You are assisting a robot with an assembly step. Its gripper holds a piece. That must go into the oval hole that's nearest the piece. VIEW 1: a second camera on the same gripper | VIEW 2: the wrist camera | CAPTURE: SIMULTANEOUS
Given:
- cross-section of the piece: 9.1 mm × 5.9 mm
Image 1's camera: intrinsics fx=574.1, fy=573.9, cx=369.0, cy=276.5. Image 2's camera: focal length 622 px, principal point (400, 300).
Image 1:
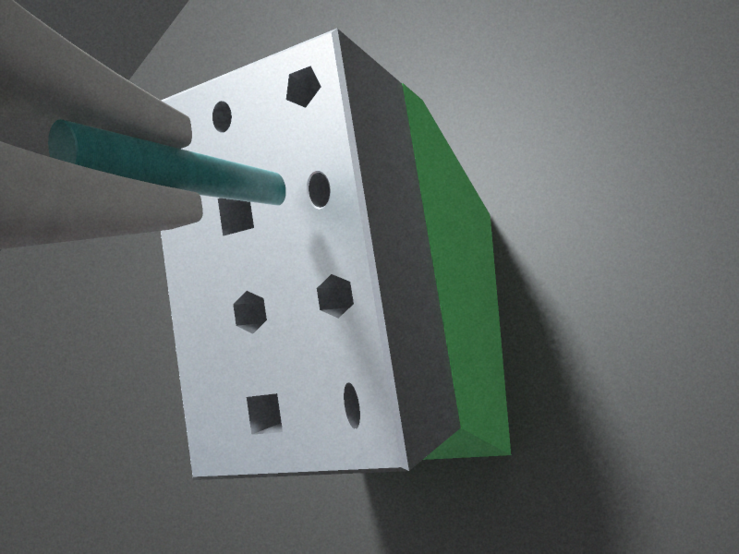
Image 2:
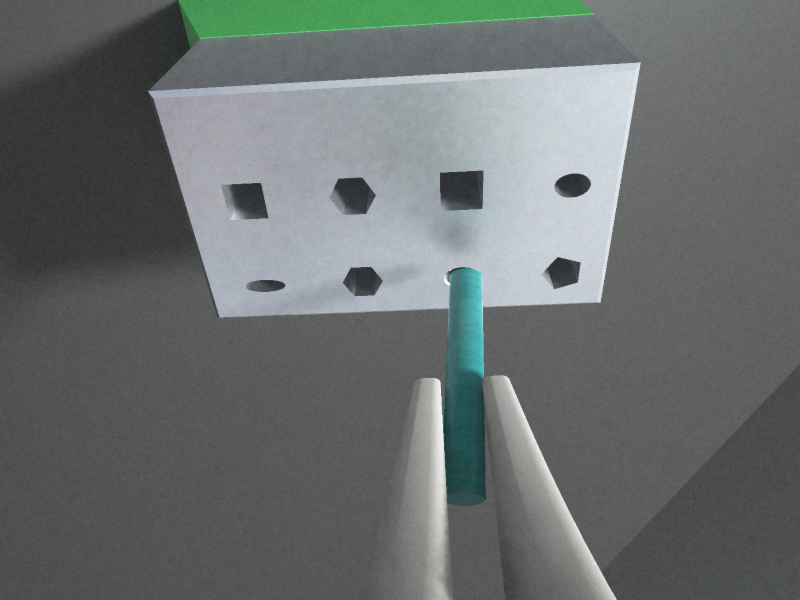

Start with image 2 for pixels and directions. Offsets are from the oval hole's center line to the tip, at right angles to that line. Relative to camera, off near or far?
Near
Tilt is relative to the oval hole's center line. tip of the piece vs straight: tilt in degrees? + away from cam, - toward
-5°
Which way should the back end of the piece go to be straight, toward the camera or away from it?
Toward the camera, by 5°.
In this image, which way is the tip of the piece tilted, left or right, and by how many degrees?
Right, 5 degrees
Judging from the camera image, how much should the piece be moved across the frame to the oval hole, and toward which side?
1.3 mm toward the left
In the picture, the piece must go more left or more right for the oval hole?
More left
